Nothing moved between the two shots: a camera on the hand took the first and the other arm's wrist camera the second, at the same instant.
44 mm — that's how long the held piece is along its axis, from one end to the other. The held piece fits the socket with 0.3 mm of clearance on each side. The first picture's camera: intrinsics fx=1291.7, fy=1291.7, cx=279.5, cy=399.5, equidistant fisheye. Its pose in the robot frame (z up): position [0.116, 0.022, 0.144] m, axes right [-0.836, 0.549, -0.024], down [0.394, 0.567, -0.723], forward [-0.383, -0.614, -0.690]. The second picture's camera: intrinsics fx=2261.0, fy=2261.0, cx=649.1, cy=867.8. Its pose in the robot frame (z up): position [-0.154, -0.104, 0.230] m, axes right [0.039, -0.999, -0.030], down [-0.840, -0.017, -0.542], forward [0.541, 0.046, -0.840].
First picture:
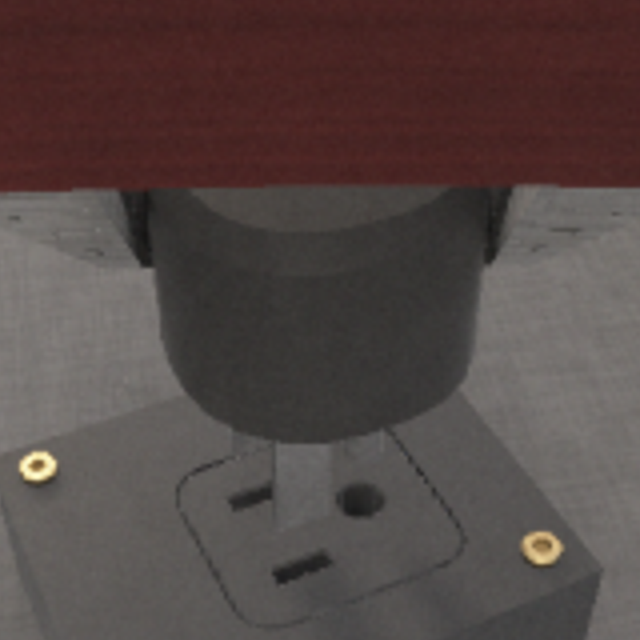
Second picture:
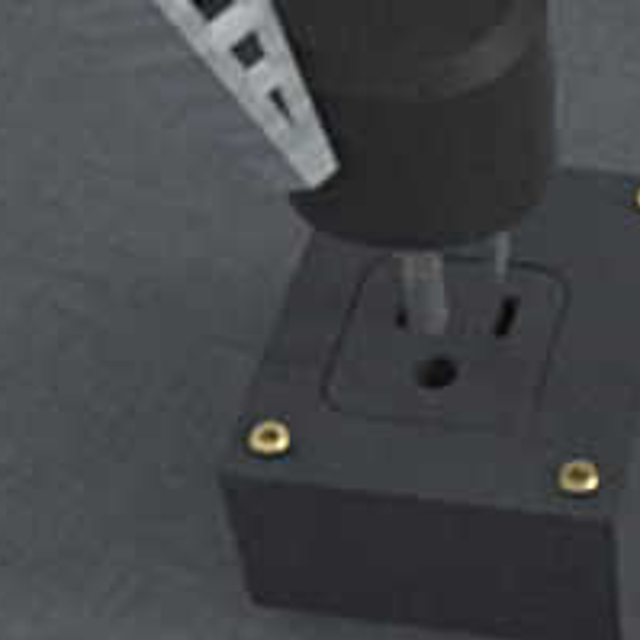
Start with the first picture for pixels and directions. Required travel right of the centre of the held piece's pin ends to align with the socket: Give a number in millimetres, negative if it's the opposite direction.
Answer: -0.1
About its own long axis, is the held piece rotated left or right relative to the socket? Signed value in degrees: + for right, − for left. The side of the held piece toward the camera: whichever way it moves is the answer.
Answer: 0
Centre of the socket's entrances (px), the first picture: (317, 515)
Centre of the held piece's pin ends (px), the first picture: (318, 469)
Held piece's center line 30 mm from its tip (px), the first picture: (316, 264)
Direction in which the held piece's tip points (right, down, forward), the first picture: [0.02, 0.73, 0.69]
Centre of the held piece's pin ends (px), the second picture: (440, 290)
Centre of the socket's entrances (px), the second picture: (447, 338)
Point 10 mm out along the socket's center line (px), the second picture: (438, 279)
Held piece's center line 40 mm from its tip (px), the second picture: (402, 14)
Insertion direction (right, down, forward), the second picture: [0.03, 0.54, 0.84]
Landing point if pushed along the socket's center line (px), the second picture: (446, 339)
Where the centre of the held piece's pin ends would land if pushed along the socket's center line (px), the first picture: (318, 515)
